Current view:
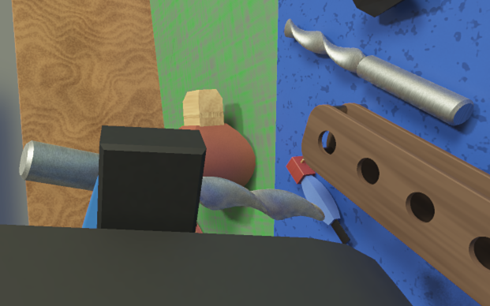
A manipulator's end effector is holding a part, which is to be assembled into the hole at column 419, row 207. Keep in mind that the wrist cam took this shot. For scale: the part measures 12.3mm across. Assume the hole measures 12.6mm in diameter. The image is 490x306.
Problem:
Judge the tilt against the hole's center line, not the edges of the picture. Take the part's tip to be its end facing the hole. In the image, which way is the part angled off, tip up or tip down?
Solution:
Tip down
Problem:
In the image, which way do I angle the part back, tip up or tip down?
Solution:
Tip up
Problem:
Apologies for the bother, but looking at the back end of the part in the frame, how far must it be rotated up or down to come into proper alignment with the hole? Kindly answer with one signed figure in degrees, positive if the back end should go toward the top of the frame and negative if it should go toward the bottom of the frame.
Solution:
-13°
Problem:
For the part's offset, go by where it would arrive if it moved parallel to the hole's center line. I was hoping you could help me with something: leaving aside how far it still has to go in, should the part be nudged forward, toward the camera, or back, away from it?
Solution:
forward
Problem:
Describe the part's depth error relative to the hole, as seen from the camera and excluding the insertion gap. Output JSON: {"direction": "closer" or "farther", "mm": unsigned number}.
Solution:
{"direction": "farther", "mm": 16.7}
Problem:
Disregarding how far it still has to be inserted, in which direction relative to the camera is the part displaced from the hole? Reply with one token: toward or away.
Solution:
away
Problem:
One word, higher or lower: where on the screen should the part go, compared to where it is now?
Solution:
lower
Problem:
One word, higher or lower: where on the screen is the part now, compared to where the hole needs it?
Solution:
higher
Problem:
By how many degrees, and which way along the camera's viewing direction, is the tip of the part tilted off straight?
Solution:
11° away from the camera
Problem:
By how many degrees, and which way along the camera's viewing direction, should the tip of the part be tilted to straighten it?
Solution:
11° toward the camera
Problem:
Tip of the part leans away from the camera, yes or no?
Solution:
Yes
